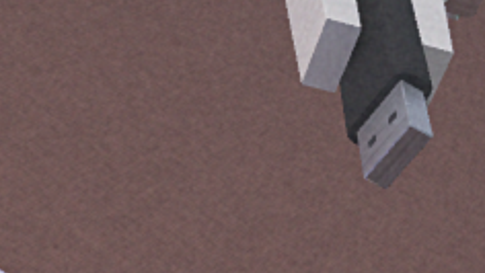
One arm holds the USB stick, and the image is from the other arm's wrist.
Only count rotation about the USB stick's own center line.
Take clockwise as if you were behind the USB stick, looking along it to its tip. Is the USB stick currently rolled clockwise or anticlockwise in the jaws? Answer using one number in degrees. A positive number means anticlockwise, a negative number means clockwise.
15.5
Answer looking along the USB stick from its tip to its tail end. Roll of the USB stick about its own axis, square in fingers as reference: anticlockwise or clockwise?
Clockwise
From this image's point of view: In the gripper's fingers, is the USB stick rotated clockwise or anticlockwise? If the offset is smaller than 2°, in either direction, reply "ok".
Clockwise
